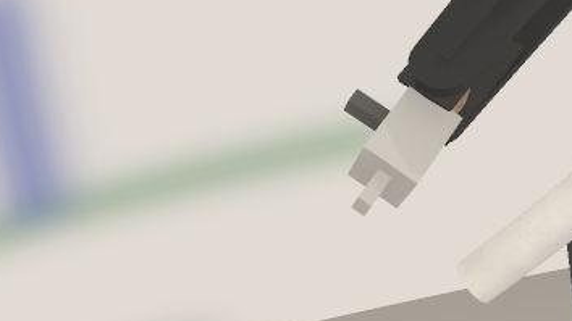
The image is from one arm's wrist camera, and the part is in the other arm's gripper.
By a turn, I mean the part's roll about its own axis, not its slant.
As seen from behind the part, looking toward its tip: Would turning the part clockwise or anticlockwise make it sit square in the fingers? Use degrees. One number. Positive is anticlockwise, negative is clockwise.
-15.6
